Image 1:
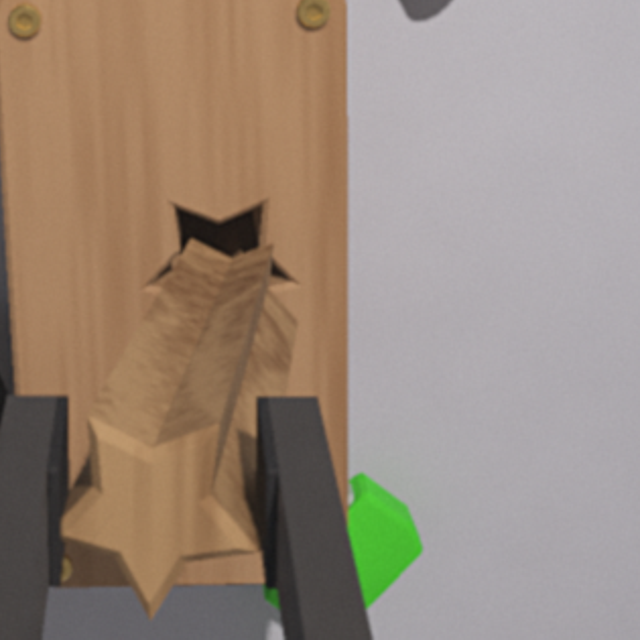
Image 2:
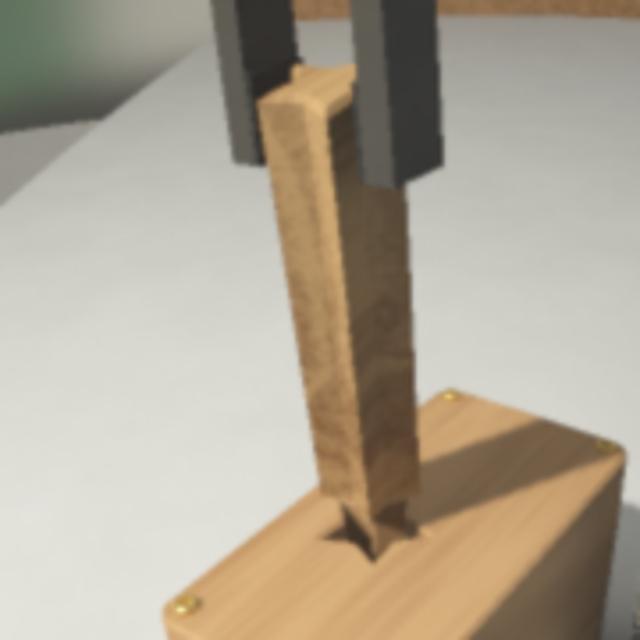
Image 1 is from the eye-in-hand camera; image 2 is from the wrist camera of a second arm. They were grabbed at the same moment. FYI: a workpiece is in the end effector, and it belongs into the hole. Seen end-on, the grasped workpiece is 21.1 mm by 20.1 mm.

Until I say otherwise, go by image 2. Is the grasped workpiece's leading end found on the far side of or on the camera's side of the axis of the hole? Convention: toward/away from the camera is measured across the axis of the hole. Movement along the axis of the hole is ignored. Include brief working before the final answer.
Image 2: tip at (371, 486), hole at (374, 524)
Image 1: tip at (232, 295), hole at (220, 264)
Let g be the gap along the axis, d the offset away from image 2's camera, and s the offset to the right in image 2
s ≈ -0.2 mm
In image 2 it looks 8.2 mm out along the axis: 0.79 g + 0.61 d = 8.2
In image 1 it looks 1.4 mm across the axis (right is positive): 0.57 d - 0.82 s = 1.4
Solving: g = 8.7 mm, d = 2.2 mm
Answer: Far side
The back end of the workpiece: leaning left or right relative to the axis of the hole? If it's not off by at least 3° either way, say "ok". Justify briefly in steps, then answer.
Tip at (371, 486)
50 mm back along its center line: (352, 301)
If it were straight, that would be at (358, 267)
The difference has a component of 7.5 px left
At about 5.55 px/mm, that's 7.5 / 5.55 = 1.4 mm
Its back end leans asin(1.4 / 50) = 2° that way, so its tip points right
Answer: ok
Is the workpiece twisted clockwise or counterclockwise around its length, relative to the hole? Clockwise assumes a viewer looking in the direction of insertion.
Clockwise
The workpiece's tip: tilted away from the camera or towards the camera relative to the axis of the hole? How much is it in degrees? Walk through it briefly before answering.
If it were straight, the workpiece would be seen about 55° from end-on
It's seen about 41° from end-on
Its back end leans 55 - 41 = 14° towards the camera, so its tip points away from the camera
Answer: Away, 14°
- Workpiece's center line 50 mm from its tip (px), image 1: (197, 386)
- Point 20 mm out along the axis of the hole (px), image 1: (225, 317)
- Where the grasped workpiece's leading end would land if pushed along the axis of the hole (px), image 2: (373, 518)
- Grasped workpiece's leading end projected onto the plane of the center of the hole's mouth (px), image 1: (229, 272)
